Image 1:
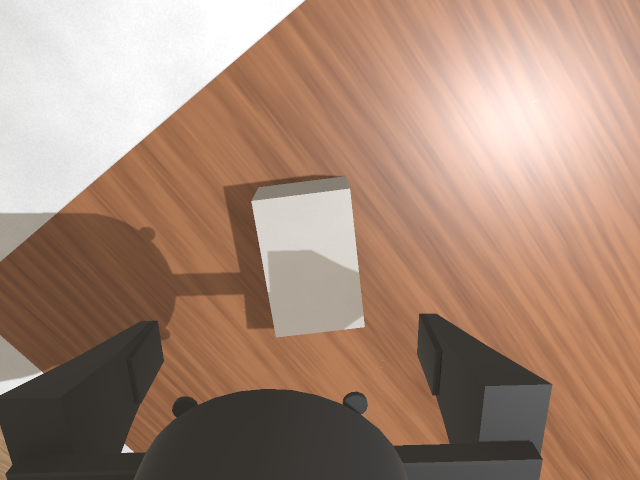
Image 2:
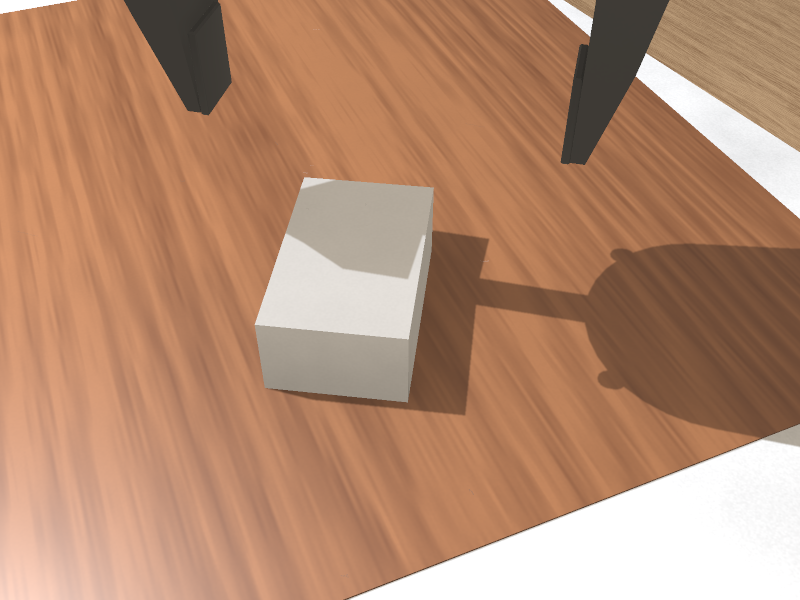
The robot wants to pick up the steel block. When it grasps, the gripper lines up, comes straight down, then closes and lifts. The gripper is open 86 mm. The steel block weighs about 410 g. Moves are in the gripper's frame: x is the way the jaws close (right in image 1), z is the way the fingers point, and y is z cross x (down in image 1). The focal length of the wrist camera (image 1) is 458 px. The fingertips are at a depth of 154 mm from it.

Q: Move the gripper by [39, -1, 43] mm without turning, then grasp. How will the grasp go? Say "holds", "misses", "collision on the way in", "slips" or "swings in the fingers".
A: collision on the way in

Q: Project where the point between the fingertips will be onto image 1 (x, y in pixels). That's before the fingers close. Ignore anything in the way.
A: [386, 279]

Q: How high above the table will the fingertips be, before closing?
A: 15 mm

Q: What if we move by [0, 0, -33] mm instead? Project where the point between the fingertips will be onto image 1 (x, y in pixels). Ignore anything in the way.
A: [283, 401]
